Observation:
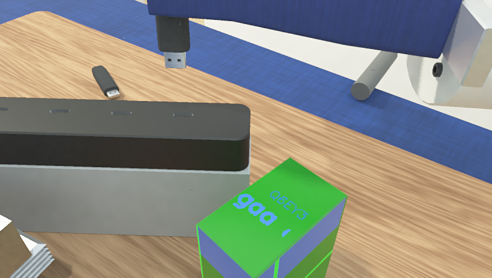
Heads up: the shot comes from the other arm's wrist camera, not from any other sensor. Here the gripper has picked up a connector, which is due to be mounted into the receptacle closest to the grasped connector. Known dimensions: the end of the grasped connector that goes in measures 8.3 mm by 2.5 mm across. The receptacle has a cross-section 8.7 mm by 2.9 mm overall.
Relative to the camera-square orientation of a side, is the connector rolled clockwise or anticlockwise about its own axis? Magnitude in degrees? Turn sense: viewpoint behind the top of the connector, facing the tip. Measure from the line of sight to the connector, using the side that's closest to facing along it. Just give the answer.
15.2 degrees clockwise

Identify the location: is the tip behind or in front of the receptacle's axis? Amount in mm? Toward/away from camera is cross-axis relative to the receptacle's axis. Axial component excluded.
3.8 mm in front

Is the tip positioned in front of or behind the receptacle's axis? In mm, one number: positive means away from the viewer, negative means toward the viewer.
-3.8

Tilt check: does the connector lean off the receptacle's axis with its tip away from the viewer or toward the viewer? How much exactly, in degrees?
11.7 degrees toward

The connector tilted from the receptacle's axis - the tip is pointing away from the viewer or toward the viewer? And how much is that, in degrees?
11.7 degrees toward

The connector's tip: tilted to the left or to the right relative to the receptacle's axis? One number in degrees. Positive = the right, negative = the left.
-2.6

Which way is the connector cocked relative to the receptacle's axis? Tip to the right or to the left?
left

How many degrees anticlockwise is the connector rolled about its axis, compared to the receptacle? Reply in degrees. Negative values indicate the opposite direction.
-3.4

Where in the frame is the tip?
(175, 67)

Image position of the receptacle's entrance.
(183, 114)

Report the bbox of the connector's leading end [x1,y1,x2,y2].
[165, 66, 186, 68]

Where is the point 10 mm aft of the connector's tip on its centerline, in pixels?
(173, 41)

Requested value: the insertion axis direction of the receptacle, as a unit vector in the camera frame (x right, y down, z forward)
[-0.01, 0.75, 0.66]

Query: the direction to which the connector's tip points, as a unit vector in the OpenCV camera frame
[-0.02, 0.87, 0.49]

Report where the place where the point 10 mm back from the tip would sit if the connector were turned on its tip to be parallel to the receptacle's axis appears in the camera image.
(172, 43)

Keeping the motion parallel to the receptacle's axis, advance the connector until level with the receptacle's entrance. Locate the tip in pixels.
(182, 120)
